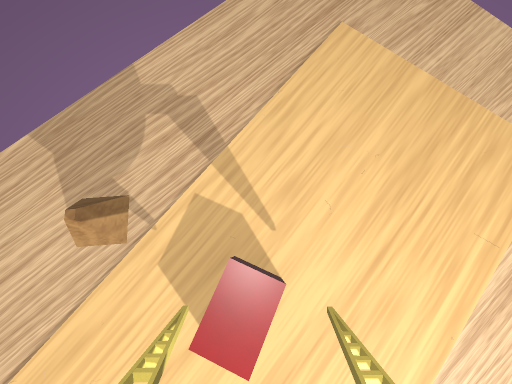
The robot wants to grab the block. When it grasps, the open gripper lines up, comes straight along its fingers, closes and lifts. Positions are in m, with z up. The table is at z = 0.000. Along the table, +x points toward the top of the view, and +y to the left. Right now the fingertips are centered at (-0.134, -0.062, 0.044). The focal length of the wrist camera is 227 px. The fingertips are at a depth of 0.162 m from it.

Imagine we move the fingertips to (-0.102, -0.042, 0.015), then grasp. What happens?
It slips out as the fingers close.

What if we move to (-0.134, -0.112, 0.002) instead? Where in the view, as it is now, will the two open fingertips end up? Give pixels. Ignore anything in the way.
(258, 296) and (370, 297)

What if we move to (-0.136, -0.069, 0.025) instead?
(204, 304) and (329, 305)
